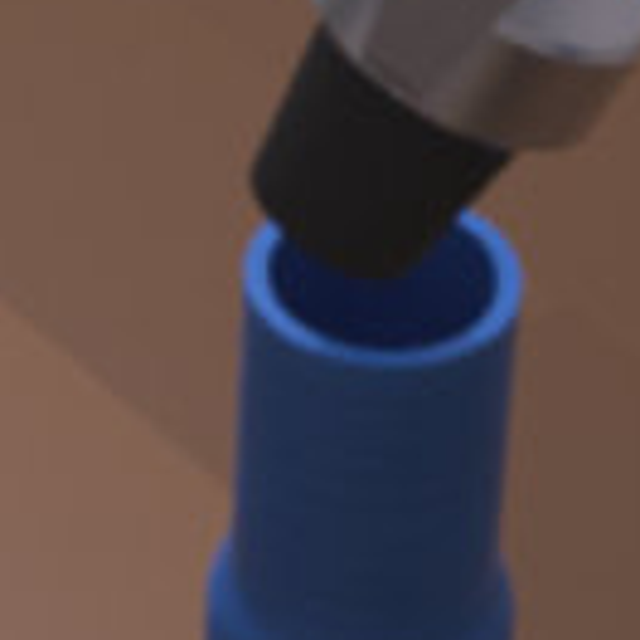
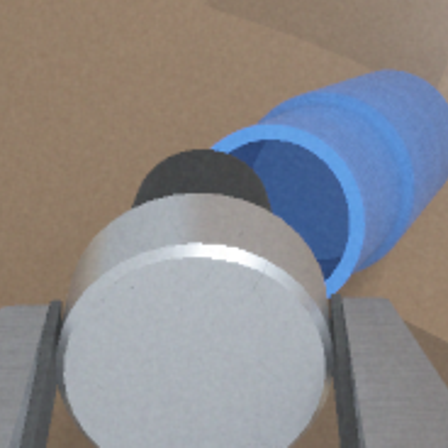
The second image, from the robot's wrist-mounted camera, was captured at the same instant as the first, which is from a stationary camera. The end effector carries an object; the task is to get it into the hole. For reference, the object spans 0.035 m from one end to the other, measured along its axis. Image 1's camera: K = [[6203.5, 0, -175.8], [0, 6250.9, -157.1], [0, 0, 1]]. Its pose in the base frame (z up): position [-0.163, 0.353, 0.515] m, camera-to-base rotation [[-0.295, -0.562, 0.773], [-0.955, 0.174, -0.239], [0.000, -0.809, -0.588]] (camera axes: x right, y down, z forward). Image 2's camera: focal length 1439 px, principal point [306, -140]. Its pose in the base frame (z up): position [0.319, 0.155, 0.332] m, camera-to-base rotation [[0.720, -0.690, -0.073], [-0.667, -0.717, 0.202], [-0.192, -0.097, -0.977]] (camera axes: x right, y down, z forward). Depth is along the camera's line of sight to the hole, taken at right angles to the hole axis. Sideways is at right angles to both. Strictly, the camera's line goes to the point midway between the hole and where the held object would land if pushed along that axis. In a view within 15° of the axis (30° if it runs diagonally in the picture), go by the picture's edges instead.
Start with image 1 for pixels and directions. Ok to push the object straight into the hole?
No. Swing the object's tail end 26 degrees to the left and 5 degrees toward the viewer, pivoting on its leading end. Shift the object 5.1 mm to the right and 5.8 mm away from the viewer. Then push it straight in.
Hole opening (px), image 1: [382, 274]
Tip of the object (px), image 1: [333, 214]
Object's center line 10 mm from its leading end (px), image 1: [384, 137]
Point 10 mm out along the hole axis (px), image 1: [388, 194]
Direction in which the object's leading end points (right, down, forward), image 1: [-0.44, 0.75, 0.50]
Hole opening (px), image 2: [271, 220]
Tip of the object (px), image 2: [202, 209]
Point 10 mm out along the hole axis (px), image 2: [255, 230]
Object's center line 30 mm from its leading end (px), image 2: [196, 343]
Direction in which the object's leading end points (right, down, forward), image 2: [-0.05, -0.29, 0.96]
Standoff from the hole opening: 11.9 mm
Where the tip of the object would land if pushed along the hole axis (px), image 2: [223, 198]
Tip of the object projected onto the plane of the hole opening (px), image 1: [327, 309]
